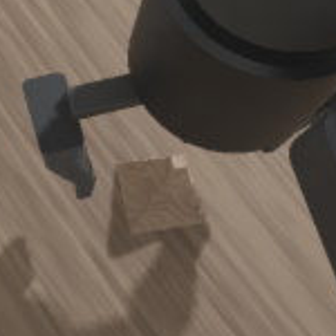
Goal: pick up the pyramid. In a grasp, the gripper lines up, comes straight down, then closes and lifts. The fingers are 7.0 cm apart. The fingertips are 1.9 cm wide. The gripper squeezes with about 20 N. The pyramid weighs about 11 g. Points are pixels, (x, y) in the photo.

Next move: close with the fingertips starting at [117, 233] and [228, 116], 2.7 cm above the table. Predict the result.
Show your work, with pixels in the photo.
Way in: clear.
The fingers overlap it by 1.8 cm from their tips.
Width at the pads: 2.0 cm
Once gripped, the pads press on it about 25° from head-on.
Weight: about 11 g
Center of mass: [163, 184], 0.0 cm horizontally from the middle of where it's gripped
The pads can hold that.
Answer: It's held firmly, and lifts cleanly.
